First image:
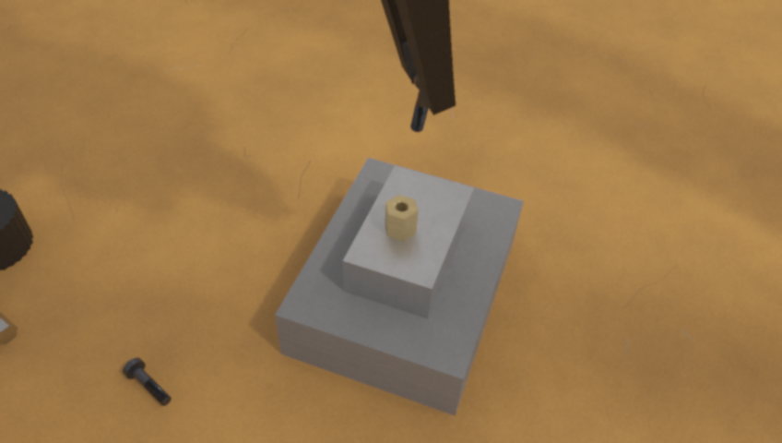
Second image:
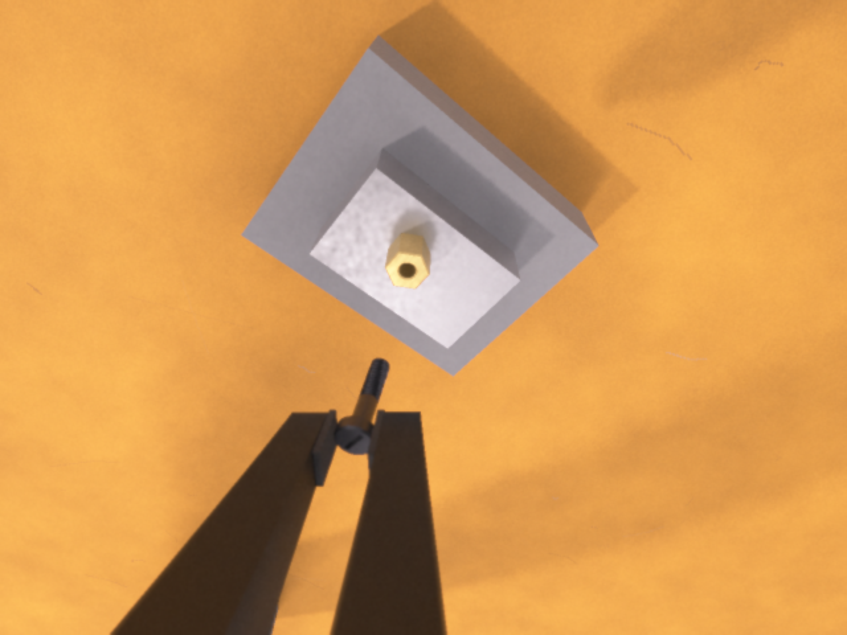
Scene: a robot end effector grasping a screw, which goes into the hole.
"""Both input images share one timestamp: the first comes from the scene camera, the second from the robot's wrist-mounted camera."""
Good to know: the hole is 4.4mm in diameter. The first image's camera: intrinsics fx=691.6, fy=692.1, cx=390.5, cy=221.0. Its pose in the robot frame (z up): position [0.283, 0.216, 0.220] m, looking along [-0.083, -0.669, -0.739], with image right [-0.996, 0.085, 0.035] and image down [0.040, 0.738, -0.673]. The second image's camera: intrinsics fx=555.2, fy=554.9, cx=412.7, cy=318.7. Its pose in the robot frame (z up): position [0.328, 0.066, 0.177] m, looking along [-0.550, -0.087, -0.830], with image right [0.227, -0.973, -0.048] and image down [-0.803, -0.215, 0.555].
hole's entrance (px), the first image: [401, 206]
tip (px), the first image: [416, 127]
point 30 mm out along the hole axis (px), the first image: [406, 137]
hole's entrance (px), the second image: [407, 271]
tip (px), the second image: [380, 364]
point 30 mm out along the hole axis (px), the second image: [399, 340]
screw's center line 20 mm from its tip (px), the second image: [354, 440]
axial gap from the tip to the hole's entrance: 36.0 mm
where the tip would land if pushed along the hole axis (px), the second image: [394, 276]
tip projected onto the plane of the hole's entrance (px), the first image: [409, 212]
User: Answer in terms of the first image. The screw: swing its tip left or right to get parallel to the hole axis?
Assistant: right
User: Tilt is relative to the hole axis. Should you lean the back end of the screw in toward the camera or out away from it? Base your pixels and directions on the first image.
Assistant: away
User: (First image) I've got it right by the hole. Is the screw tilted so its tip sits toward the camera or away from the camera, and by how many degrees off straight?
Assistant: Tip away from the camera, 6°
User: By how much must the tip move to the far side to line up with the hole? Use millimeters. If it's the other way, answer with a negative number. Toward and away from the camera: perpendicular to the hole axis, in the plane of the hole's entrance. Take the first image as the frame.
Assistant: 2.4
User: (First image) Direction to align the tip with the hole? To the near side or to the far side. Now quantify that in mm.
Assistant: far side, 2.4 mm
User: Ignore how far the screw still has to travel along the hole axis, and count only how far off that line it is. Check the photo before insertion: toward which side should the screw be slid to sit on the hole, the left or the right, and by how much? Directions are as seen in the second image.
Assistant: The right, 3.0 mm
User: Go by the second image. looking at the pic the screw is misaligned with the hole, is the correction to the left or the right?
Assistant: to the right
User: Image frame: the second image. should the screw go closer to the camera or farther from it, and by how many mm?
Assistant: closer to the camera, 2.1 mm
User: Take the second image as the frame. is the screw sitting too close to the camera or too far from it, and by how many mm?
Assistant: too far from the camera, 2.1 mm
